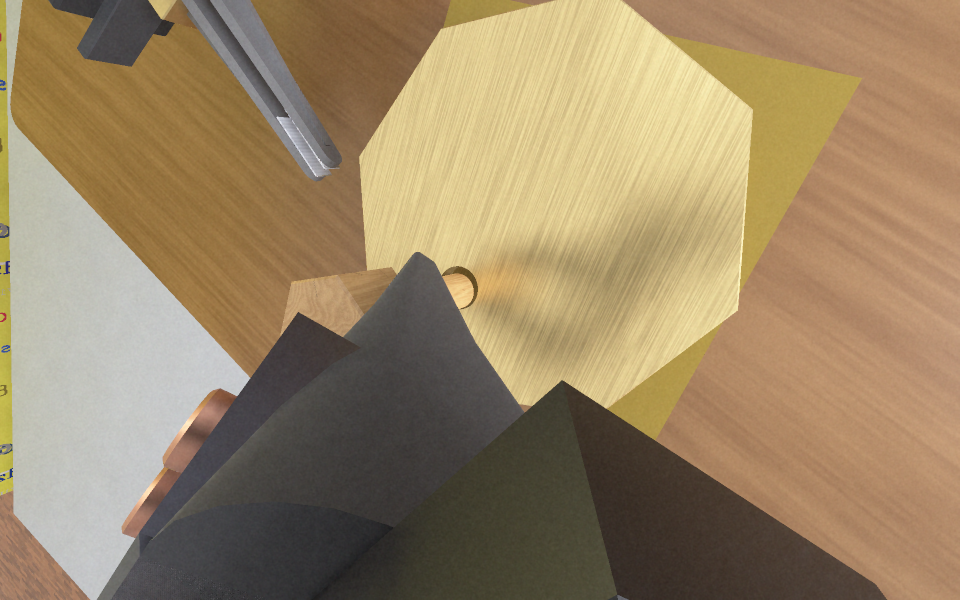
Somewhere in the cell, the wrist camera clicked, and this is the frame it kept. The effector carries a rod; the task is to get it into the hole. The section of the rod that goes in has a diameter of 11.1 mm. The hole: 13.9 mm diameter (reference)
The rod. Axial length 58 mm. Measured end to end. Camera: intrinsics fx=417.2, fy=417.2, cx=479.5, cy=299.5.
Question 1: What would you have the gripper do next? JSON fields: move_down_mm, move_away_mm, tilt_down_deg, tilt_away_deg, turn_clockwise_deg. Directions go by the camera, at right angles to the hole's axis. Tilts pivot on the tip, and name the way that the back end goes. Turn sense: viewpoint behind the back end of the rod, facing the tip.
{"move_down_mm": -0.9, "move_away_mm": -0.1, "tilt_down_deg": 0, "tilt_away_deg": 0, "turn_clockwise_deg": 0}
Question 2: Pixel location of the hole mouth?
(458, 287)
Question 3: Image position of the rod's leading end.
(457, 290)
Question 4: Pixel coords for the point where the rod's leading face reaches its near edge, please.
(472, 286)
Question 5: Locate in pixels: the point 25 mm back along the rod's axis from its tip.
(415, 303)
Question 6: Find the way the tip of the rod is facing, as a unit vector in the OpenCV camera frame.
[0.41, -0.16, 0.90]
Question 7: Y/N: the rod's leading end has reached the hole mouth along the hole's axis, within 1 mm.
yes
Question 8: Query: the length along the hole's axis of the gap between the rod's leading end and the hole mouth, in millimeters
0 mm
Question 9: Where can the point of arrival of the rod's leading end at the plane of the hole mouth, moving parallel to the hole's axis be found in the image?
(458, 290)
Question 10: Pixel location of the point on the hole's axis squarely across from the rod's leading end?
(457, 288)
